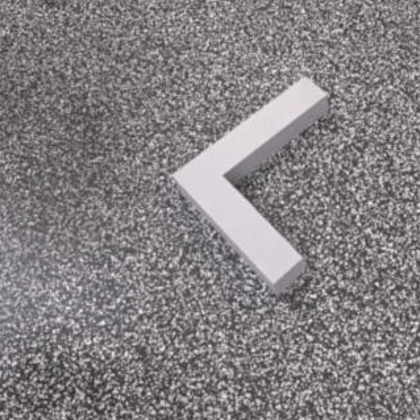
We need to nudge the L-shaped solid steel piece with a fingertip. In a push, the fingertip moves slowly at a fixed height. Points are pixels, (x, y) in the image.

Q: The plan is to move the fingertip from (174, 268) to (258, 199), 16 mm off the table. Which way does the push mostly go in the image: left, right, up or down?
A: right

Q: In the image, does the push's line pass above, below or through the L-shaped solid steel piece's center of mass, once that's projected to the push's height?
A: Below it

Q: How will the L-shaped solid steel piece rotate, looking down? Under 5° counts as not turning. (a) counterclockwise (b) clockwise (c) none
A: a
